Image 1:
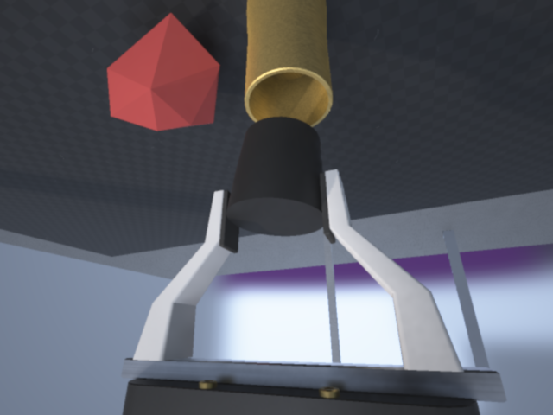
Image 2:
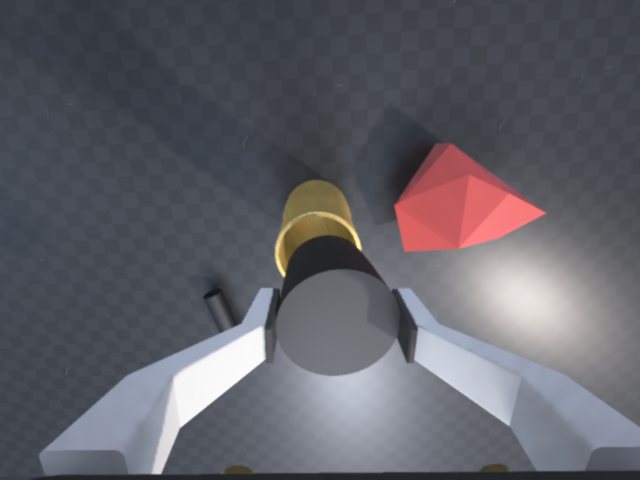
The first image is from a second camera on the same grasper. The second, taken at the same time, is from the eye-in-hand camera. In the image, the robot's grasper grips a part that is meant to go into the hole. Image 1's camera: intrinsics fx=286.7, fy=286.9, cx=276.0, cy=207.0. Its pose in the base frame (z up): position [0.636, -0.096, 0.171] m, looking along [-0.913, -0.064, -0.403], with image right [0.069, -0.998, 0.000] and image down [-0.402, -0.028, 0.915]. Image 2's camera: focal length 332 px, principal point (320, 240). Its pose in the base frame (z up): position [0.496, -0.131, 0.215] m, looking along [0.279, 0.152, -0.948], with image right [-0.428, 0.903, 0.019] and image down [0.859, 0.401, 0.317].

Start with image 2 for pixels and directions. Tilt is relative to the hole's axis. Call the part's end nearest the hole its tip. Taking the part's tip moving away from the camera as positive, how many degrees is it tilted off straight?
-2°
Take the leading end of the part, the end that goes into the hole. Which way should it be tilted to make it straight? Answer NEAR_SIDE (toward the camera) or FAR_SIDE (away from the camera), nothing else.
FAR_SIDE
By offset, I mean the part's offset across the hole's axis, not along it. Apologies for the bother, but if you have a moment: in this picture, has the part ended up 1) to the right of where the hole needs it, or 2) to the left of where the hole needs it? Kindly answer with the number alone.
1
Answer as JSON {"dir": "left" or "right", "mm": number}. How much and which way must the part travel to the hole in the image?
{"dir": "left", "mm": 2.9}
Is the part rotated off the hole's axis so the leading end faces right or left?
Left
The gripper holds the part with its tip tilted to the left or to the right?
The tip is tilted to the left.
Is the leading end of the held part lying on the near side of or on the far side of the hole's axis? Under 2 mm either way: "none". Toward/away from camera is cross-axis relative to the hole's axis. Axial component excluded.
none
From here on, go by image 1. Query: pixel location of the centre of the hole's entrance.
(288, 105)
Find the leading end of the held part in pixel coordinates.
(282, 142)
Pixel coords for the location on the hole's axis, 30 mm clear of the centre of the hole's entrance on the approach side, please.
(289, 164)
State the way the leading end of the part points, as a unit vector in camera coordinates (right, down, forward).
[0.07, -0.91, 0.41]
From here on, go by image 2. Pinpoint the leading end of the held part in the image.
(326, 273)
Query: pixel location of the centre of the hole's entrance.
(318, 254)
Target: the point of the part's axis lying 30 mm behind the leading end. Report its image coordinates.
(337, 318)
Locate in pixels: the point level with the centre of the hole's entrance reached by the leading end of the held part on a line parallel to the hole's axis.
(325, 254)
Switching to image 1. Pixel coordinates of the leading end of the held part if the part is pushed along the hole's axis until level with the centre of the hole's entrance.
(281, 106)
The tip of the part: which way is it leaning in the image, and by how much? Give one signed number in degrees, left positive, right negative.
-4°
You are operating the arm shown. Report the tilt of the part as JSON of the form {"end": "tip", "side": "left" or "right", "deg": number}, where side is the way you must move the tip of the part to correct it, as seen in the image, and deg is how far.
{"end": "tip", "side": "left", "deg": 4}
